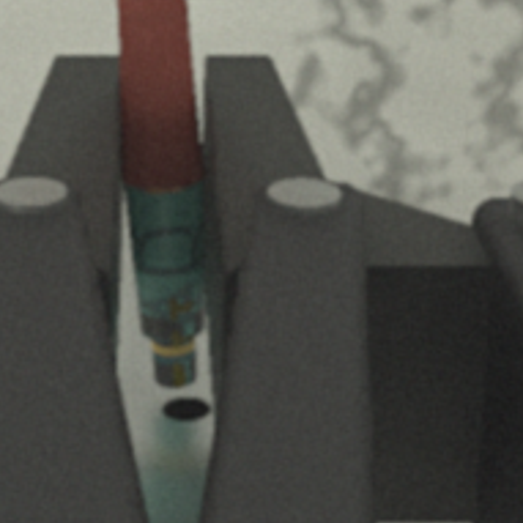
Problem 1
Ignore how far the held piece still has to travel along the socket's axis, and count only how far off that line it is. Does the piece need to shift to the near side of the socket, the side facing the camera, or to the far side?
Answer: near

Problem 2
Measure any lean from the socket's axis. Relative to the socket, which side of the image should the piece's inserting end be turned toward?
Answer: Left

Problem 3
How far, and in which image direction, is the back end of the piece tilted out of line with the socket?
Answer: 2° to the left

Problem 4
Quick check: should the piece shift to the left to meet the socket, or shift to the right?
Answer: It should shift to the right.

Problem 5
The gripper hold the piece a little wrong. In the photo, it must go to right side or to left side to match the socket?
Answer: Right side
